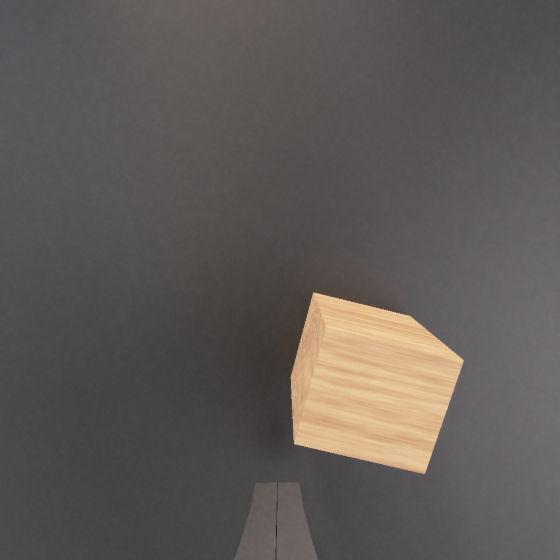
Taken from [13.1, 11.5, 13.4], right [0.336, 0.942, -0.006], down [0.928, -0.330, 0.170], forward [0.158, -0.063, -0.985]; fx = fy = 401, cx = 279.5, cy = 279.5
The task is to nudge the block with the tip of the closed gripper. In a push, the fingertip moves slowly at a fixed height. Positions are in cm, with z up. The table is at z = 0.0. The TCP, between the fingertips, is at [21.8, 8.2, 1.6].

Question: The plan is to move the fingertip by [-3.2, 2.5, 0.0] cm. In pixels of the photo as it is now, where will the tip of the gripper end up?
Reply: [319, 386]

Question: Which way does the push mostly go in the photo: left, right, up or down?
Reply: up

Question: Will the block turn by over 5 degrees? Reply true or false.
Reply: true
